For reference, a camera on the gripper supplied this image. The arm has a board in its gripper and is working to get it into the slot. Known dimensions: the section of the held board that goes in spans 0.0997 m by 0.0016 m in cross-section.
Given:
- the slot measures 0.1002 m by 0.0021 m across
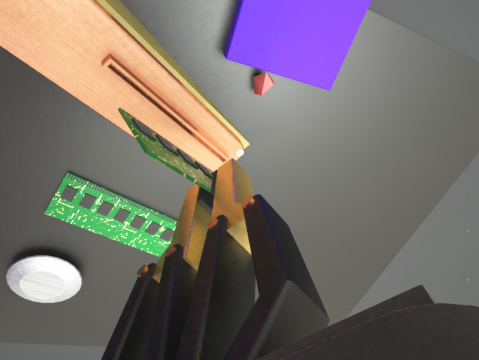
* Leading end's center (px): [191, 158]
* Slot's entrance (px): [177, 122]
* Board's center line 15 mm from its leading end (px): [202, 171]
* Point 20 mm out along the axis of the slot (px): [184, 141]
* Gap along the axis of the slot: 0.0287 m
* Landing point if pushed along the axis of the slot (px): [181, 129]
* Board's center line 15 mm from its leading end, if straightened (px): [198, 176]

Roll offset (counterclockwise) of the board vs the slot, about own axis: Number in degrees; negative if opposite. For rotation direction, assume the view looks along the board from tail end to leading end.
2

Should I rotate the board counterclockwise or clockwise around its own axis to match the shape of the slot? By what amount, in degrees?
Clockwise, 2°

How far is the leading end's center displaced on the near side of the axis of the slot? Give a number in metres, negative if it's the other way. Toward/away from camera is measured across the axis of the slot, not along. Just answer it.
-0.0059

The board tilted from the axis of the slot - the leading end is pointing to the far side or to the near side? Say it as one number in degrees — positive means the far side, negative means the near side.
6

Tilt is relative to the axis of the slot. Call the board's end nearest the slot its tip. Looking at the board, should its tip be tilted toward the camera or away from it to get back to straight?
toward

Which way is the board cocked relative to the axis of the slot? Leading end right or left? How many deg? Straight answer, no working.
Left, 12°

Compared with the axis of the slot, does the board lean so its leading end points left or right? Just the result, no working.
Left
